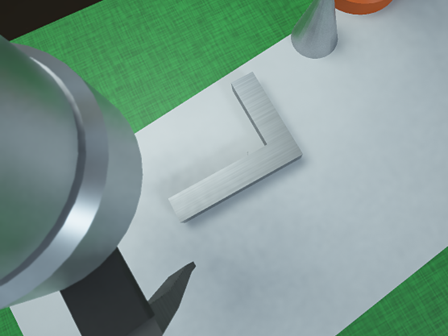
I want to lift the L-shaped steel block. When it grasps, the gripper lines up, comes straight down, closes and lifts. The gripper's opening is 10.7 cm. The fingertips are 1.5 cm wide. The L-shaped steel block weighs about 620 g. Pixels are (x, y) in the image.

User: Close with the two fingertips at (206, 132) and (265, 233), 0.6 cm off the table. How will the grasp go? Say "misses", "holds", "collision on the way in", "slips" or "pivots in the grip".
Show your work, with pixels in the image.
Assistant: Way in: clear.
The fingers overlap it by 1.2 cm from their tips.
Width at the pads: 2.3 cm
Once gripped, the pads press on it head-on.
Weight: about 620 g
Center of mass: (245, 152), 2.7 cm horizontally from the middle of where it's gripped
The pads can hold that.
Answer: holds
